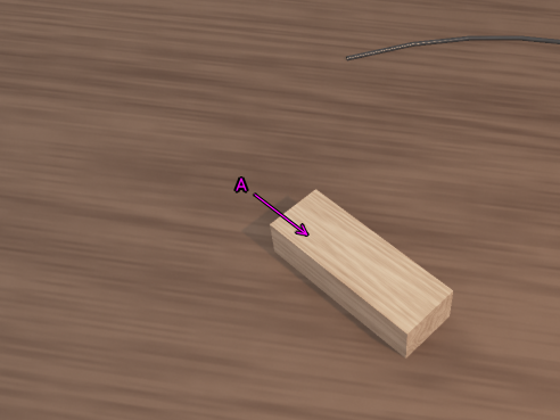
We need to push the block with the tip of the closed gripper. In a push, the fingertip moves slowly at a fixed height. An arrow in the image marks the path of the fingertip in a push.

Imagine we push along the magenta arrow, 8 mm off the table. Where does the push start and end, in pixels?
From (254, 194) to (306, 234)

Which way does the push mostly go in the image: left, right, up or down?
right

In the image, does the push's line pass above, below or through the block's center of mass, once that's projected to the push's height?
Through it

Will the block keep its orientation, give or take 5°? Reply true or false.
true
